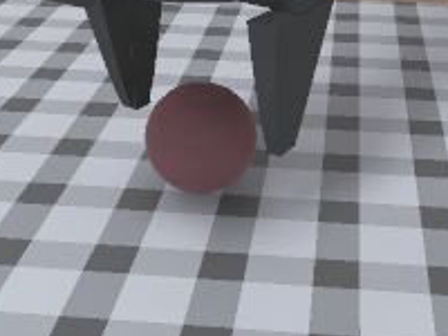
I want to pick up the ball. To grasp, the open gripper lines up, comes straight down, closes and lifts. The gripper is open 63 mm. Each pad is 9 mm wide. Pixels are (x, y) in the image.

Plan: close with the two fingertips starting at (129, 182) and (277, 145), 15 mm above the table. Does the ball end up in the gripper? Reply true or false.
true
